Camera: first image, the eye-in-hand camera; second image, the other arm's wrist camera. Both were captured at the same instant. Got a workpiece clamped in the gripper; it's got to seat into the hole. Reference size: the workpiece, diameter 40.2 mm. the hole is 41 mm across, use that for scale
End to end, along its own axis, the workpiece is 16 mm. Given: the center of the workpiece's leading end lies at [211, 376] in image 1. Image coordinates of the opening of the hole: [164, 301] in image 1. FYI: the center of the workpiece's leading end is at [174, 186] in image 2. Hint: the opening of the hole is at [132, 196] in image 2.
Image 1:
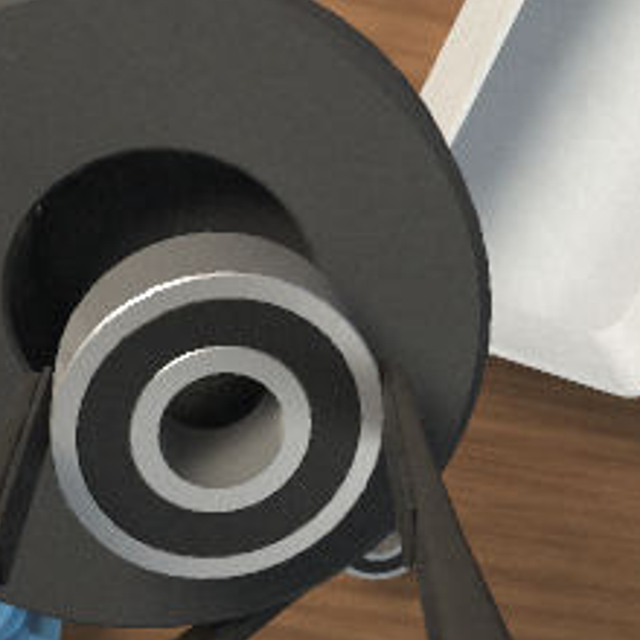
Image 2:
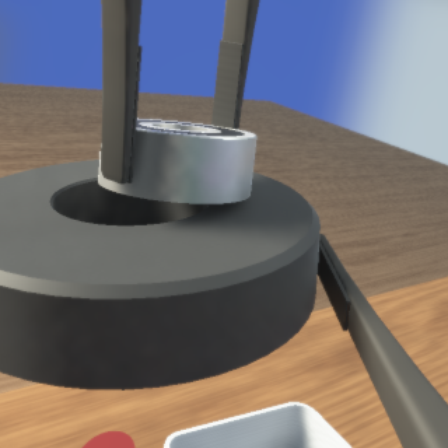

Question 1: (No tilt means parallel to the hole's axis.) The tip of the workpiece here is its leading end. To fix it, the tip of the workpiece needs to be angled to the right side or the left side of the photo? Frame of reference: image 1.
It needs to be angled to the right side.
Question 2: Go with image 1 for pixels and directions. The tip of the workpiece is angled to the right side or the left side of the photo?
It is angled to the left side.
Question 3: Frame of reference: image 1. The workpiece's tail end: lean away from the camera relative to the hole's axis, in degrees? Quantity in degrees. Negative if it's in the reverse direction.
-2
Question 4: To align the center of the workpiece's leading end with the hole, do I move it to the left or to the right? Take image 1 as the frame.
Left
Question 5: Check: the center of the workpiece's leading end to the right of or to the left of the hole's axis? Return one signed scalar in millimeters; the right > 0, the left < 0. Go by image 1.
8.1
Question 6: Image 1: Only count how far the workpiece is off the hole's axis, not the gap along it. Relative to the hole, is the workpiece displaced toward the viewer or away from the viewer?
Away from the viewer
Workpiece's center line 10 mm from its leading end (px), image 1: [218, 410]
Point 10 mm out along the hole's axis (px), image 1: [155, 331]
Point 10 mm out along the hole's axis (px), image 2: [132, 160]
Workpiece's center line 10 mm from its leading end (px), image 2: [178, 148]
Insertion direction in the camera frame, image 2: [-0.02, 0.98, 0.21]
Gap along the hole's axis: 3.3 mm
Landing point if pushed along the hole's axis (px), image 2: [174, 198]
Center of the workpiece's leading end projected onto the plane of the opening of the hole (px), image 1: [213, 366]
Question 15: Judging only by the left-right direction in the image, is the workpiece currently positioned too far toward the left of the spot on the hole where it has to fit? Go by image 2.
No
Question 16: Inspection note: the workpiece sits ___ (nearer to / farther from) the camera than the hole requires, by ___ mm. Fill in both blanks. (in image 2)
Nearer to, 1.5 mm
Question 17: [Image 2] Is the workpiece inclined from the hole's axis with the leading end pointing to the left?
Yes
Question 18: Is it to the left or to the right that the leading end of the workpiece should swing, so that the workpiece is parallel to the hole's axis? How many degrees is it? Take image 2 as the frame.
5 degrees right
